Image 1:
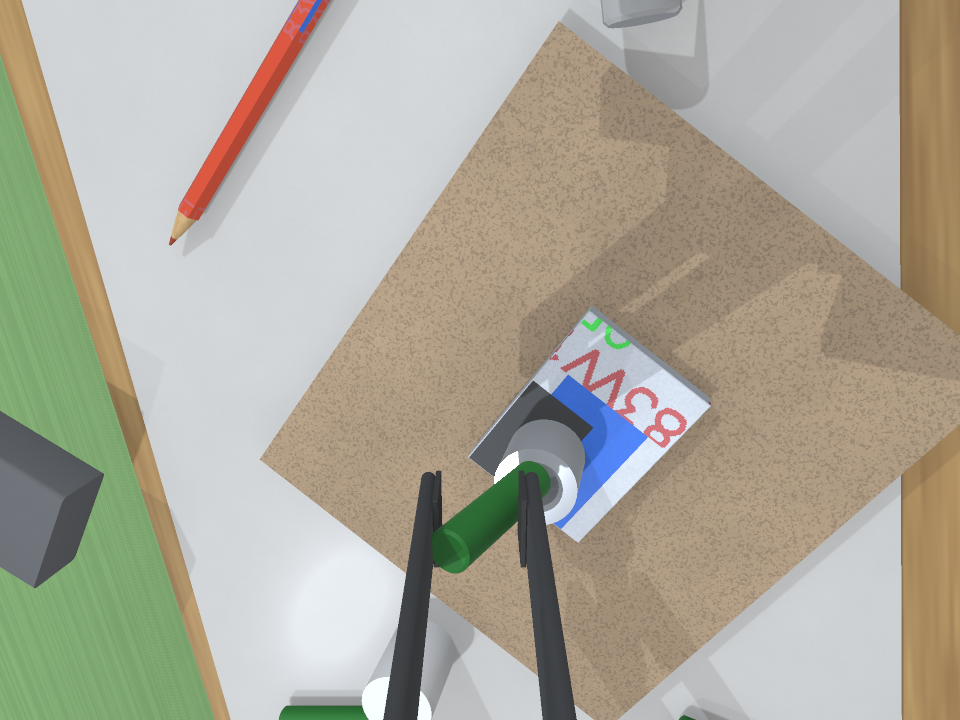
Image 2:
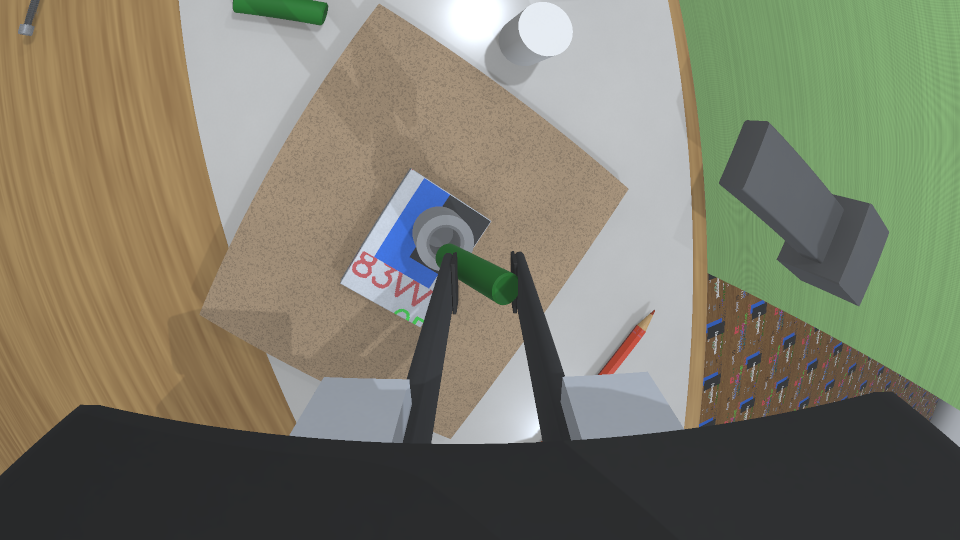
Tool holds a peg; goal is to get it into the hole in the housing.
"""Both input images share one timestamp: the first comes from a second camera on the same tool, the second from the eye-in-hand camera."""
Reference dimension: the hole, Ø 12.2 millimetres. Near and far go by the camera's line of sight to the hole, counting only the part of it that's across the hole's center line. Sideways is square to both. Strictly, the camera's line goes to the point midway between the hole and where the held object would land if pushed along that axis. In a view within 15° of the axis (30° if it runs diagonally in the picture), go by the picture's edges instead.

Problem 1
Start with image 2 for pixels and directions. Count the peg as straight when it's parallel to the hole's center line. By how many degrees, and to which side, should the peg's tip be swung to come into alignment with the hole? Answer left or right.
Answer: 15 degrees, right
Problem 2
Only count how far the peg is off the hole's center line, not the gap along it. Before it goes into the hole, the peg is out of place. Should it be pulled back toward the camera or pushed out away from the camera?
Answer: Pulled back
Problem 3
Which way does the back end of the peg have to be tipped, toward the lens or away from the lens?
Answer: Toward the lens
